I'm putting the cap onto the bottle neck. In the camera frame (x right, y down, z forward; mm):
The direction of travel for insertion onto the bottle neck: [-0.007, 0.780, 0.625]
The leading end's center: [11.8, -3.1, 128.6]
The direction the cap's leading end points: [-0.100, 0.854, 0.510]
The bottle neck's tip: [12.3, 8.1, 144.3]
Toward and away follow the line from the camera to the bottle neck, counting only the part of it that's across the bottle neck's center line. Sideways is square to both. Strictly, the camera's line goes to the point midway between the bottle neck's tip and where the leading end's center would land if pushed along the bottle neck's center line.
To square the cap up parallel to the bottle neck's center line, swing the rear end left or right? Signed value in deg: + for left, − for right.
4

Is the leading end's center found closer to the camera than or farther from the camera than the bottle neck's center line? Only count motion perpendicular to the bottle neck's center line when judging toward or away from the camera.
Closer

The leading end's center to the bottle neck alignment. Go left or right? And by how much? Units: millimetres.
0.0 mm

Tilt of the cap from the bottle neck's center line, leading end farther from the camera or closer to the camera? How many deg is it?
8° closer
